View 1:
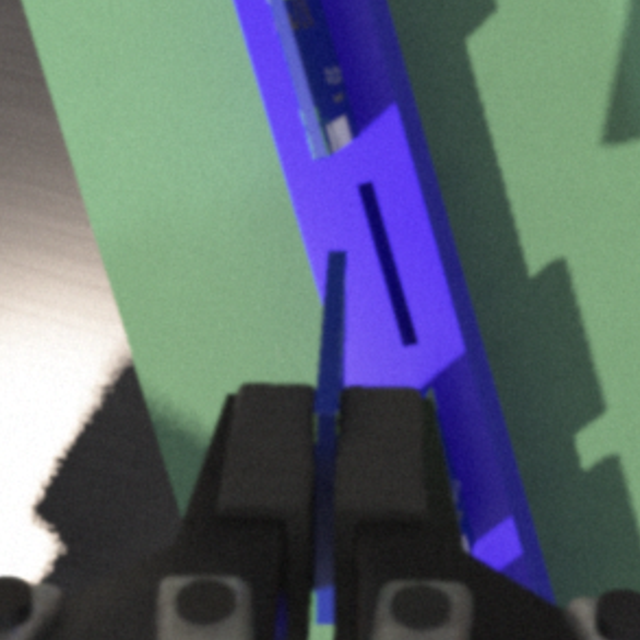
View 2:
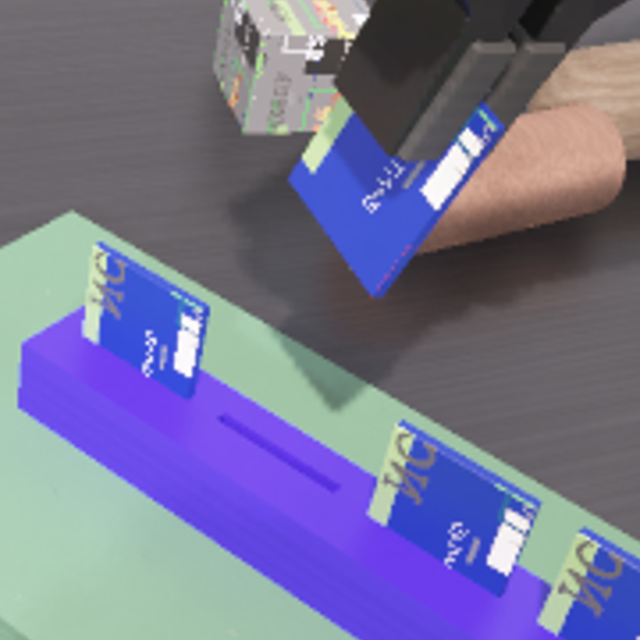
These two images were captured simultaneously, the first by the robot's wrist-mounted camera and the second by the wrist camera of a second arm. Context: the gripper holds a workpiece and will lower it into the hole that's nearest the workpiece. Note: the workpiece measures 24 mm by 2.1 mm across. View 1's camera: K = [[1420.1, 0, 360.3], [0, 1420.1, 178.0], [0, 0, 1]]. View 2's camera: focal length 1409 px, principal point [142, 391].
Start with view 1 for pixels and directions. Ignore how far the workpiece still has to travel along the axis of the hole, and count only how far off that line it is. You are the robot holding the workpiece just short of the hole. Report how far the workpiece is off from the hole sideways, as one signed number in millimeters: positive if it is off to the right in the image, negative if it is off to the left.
+1.5 mm

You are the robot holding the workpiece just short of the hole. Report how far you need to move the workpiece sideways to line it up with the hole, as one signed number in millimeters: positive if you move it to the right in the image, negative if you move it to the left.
-1.5 mm

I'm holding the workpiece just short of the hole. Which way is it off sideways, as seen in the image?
Right.

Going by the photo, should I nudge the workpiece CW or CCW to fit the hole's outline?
Nudge it 18.7° CCW.

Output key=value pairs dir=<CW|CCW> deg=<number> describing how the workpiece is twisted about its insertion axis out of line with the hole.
dir=CW deg=18.7

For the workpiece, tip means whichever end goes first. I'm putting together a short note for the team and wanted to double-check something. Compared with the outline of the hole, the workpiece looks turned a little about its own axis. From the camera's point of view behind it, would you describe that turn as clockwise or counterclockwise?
Clockwise

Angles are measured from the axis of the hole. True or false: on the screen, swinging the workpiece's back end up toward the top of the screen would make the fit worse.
False

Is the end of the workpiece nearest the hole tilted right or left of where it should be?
left

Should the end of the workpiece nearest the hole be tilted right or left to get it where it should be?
right

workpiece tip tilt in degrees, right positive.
-9.7
